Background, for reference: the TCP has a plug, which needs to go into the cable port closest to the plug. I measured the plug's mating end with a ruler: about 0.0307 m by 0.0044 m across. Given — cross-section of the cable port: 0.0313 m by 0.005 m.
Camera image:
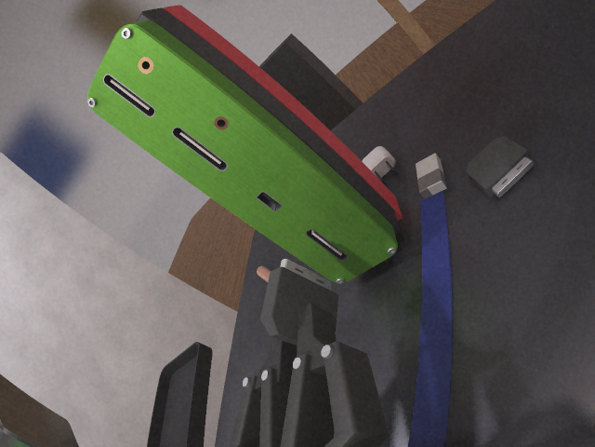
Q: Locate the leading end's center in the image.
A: [307, 271]
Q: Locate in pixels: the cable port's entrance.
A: [327, 245]
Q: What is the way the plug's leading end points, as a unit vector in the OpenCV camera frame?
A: [0.14, -0.79, 0.59]
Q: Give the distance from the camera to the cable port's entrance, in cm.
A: 17.7 cm
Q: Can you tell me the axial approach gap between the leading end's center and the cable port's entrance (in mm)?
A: 28.1 mm
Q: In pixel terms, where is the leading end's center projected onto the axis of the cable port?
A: [328, 284]
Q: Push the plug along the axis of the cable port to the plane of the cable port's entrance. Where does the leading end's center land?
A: [308, 232]
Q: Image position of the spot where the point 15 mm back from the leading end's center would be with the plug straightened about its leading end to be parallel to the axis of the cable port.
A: [306, 297]
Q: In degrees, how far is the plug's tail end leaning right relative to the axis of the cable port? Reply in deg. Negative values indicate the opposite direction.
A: -5.9
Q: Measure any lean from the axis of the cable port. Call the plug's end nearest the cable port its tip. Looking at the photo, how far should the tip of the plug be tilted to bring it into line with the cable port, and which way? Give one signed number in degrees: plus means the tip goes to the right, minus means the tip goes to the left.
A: -5.9°
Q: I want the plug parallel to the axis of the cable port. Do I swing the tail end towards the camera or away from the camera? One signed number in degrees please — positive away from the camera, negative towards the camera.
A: -11.7
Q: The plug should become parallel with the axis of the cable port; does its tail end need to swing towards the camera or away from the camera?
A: towards
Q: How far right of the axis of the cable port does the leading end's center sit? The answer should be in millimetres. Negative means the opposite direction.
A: -10.5
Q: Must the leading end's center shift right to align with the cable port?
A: yes
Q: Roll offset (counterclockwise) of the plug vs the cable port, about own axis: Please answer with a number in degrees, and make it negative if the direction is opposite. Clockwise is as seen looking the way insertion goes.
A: 3.1
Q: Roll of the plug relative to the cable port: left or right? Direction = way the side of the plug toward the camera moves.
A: left
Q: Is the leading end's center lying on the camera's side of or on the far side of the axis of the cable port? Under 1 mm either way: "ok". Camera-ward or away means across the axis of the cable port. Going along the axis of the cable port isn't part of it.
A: camera's side
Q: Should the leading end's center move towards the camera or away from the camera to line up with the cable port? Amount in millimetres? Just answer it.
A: away, 10.3 mm
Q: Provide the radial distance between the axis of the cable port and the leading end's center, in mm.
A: 14.7 mm
